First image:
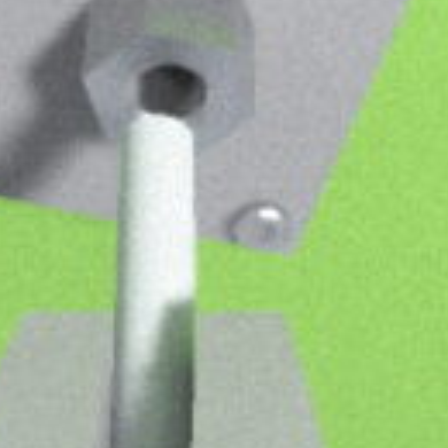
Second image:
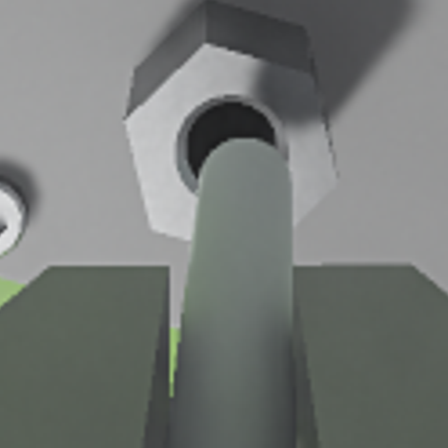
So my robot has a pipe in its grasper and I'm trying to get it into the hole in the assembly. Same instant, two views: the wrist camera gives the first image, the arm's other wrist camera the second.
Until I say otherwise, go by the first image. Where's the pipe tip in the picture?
x=156, y=141

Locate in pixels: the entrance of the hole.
x=169, y=97

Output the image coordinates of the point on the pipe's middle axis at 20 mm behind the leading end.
x=154, y=304

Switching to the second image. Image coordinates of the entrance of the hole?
x=231, y=152

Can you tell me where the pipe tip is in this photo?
x=245, y=184

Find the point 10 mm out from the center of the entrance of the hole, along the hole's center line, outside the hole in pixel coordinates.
x=231, y=204

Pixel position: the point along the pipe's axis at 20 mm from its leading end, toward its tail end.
x=238, y=306

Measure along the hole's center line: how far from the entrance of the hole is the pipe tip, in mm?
6.3 mm

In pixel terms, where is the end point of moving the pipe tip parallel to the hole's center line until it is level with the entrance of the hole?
x=244, y=153

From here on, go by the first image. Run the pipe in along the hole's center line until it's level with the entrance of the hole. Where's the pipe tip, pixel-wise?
x=159, y=97

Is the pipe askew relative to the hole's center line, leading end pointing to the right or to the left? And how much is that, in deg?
Left, 2 degrees

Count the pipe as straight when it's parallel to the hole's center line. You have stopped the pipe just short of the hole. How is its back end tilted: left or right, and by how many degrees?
Right, 2°

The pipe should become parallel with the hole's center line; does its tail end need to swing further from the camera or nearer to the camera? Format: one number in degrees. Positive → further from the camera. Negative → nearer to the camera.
-1

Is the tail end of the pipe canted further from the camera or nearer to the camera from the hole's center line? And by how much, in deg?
Further, 1 degree

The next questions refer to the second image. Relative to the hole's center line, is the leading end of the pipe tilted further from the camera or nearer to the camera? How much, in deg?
Further, 1 degree

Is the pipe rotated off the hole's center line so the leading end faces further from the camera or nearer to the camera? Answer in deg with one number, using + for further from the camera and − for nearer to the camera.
+1

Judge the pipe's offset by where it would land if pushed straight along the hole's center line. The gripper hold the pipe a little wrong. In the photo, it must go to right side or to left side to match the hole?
Left side

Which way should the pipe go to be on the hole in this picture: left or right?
left
